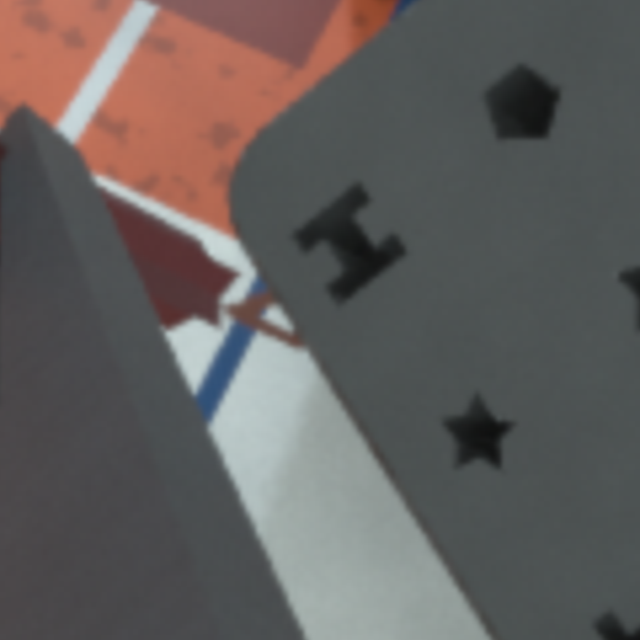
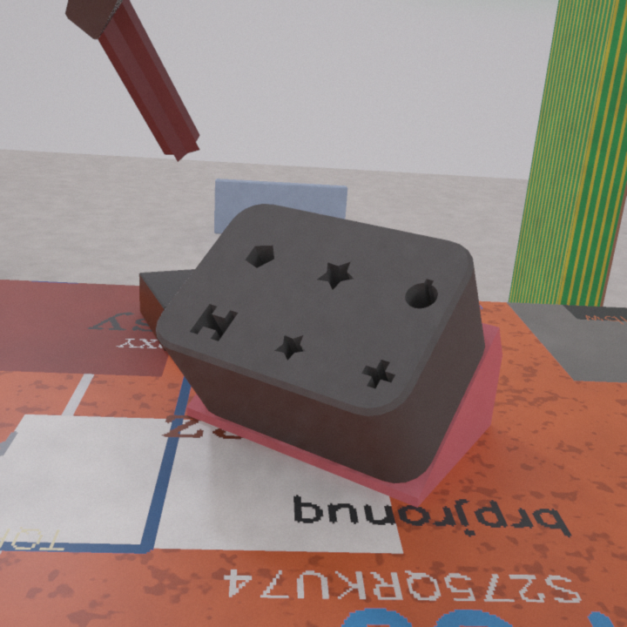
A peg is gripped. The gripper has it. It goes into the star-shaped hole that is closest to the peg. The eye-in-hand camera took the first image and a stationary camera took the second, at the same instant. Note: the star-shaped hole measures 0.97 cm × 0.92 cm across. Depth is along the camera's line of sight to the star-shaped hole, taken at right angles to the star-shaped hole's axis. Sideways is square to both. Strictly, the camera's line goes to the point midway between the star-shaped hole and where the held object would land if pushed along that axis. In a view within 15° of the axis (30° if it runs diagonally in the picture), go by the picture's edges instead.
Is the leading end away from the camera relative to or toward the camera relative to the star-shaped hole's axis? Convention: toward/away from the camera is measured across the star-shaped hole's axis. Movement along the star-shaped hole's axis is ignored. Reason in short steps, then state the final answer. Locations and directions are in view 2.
View 2: leading end at [184, 148], star-shaped hole at [290, 346]
View 1: leading end at [199, 290], star-shaped hole at [477, 434]
Let g be the gap along the axis, d the offset away from view 2's camera, and s the offset to the right in view 2
s ≈ -2.3 mm
In view 2 it looks 49.3 mm out along the axis: 0.64 g + 0.77 d + 0.01 s = 49.3
In view 1 it looks -2.7 mm across the axis (down is positive): -0.96 d - 0.29 s = -2.7
Solving: g = 72.8 mm, d = 3.5 mm
Answer: away
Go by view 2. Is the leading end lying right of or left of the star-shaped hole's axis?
left
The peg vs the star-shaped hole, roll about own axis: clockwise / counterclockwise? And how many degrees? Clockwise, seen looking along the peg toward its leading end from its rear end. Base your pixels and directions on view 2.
0°
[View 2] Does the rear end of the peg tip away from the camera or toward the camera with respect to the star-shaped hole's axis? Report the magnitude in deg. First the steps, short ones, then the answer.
Leading end at [184, 148]
30 mm back along its center line: [116, 25]
If it were straight, that would be at [123, 25]
The difference has a component of 3.4 px away from the camera
At about 2.34 px/mm, that's 3.4 / 2.34 = 1.5 mm
Its rear end leans asin(1.5 / 30) = 3° that way, so its leading end points toward the camera
Answer: away, 3°
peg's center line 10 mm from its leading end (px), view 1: [148, 264]
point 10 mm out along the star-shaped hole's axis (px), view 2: [281, 325]
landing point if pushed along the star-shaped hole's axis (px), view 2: [279, 341]
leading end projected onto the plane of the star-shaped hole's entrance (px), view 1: [460, 402]
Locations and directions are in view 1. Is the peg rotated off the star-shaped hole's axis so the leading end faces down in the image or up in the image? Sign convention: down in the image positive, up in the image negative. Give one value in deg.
+2
